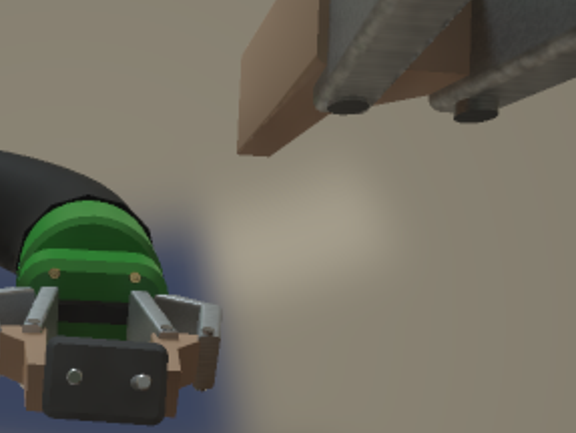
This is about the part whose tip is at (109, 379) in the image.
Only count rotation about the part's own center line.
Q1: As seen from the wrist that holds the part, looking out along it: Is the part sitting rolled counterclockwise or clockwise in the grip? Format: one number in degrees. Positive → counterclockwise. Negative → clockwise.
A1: 2
